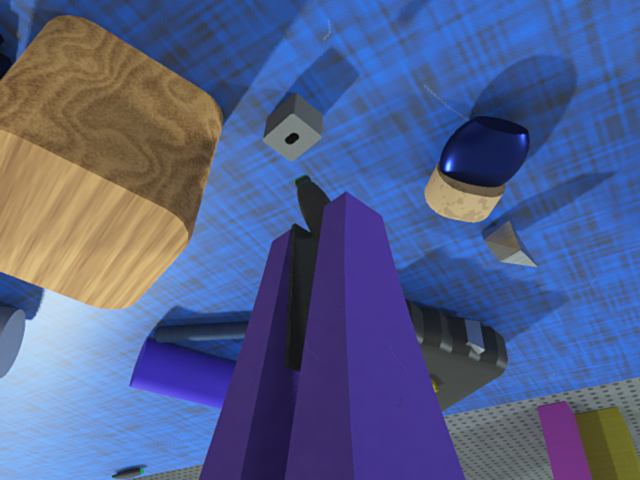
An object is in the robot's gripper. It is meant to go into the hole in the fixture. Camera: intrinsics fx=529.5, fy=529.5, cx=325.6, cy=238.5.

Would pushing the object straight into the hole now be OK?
Not yet. Tilt the object's tail end 16 deg to the left and 16 deg away from the viewer, pivoting on its leading end. Roll it 27 deg anticlockwise, as seen from its tail end. Shift the object 4 mm to the left and 3 mm toward the viewer. Then guide it straight in.
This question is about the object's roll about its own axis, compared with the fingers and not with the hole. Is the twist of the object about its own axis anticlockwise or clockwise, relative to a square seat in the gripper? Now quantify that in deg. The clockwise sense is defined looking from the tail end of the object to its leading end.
Clockwise, 28 deg
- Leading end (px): (301, 179)
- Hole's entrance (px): (291, 138)
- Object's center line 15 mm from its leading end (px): (317, 209)
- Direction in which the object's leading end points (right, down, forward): [-0.28, -0.55, 0.79]
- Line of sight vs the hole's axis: 38 deg
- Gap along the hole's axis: 13 mm
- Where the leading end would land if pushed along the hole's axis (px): (305, 148)
